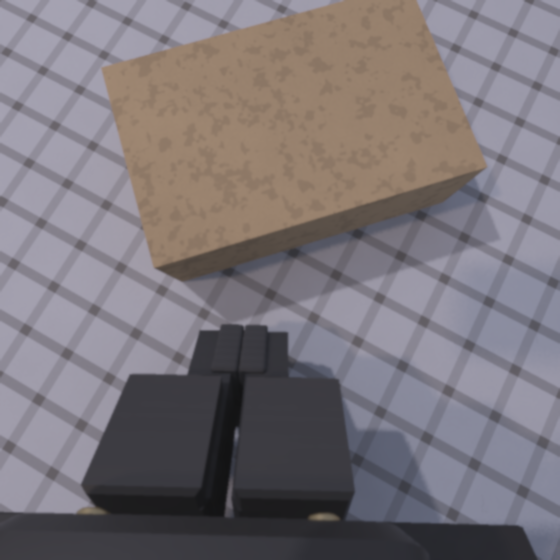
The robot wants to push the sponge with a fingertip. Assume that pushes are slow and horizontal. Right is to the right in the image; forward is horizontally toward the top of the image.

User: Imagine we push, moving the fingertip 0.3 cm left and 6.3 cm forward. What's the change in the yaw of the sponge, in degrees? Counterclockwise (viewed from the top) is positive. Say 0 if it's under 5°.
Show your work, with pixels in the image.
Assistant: The push goes from (246, 354) to (240, 158).
In the image, it goes mostly up.
The center of mass is at (288, 141).
The push's line passes left of the center of mass.
Pushing up, left of the center of mass, turns it clockwise.
Answer: -28
